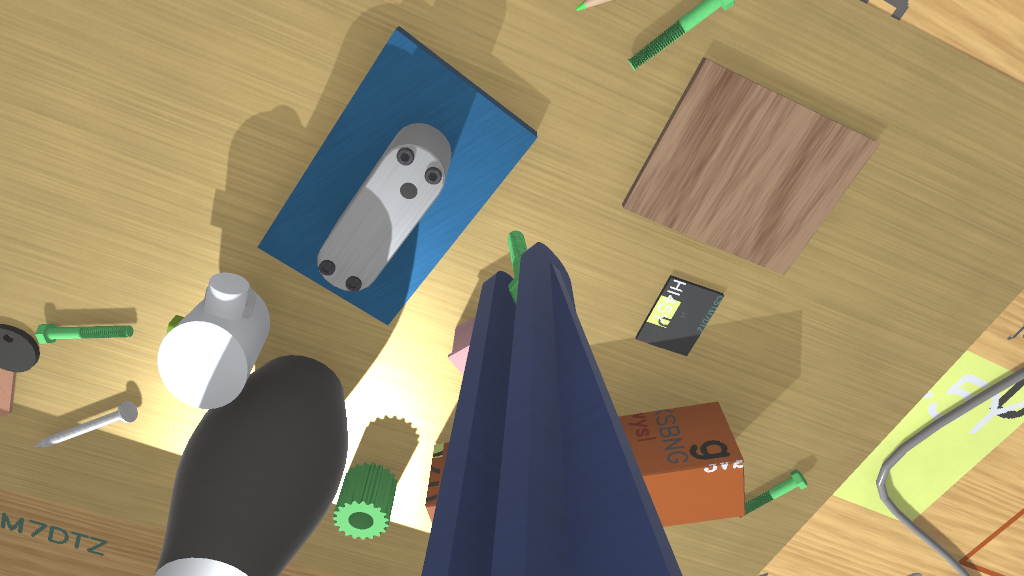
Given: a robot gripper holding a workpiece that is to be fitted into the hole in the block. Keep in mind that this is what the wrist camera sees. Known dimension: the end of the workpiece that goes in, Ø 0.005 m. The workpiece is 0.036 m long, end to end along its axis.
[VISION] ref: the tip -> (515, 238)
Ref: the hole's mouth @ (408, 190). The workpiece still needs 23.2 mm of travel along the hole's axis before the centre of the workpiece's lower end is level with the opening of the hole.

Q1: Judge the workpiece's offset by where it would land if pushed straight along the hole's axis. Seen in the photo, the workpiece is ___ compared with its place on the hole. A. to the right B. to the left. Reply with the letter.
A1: A
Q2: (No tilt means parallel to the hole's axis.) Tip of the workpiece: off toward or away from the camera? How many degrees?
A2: Away, 5°
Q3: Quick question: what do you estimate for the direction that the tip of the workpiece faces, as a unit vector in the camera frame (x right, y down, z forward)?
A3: [-0.08, -0.42, 0.90]
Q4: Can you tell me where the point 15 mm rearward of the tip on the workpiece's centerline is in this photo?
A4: (520, 258)
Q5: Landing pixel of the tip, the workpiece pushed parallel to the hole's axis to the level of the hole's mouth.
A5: (515, 207)
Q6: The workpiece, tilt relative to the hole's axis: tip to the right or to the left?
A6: Left
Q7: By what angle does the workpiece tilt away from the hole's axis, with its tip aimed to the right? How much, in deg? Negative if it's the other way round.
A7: -3
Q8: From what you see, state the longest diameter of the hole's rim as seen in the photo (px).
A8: 18 px
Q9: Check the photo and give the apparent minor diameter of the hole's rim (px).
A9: 16 px
